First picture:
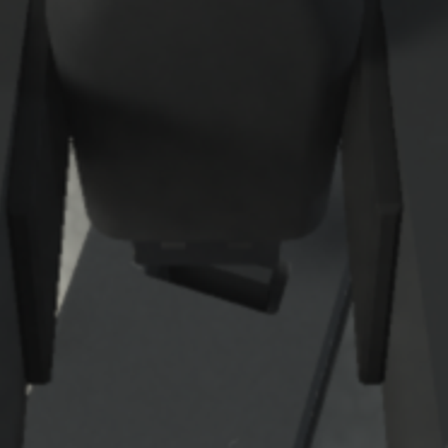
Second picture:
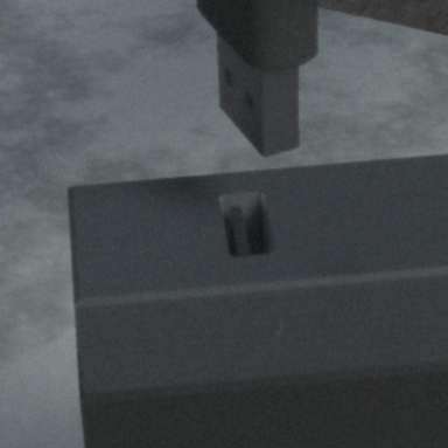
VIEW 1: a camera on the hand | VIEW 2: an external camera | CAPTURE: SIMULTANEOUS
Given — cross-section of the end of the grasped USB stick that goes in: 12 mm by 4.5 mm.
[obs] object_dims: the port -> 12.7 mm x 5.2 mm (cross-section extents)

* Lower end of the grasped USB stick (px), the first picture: [206, 239]
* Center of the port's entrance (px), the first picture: [217, 267]
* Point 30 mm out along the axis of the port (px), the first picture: [218, 152]
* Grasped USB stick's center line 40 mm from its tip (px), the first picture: [204, 45]
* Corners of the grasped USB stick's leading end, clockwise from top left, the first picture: [134, 212], [278, 212], [279, 265], [133, 265]
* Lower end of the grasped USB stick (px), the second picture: [258, 127]
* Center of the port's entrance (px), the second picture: [246, 223]
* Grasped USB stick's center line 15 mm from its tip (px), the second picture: [255, 6]
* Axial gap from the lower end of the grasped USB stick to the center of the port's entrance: 13.0 mm
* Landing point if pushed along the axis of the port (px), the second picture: [261, 224]
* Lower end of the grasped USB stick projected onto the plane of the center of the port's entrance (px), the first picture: [206, 283]

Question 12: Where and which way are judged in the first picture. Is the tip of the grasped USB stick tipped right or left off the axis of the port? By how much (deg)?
0°

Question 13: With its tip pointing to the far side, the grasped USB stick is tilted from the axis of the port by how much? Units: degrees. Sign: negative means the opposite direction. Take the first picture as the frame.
0

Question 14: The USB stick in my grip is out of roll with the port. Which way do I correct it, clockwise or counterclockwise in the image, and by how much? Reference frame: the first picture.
Clockwise, by 18°.

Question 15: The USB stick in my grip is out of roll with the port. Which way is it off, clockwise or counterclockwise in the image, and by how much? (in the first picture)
Counterclockwise, by 18°.

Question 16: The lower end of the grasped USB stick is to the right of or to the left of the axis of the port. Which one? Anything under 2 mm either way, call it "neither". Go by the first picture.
neither

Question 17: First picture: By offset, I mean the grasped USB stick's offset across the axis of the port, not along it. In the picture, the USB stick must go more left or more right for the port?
More right

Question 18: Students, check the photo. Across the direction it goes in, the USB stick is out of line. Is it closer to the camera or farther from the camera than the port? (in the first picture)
Closer
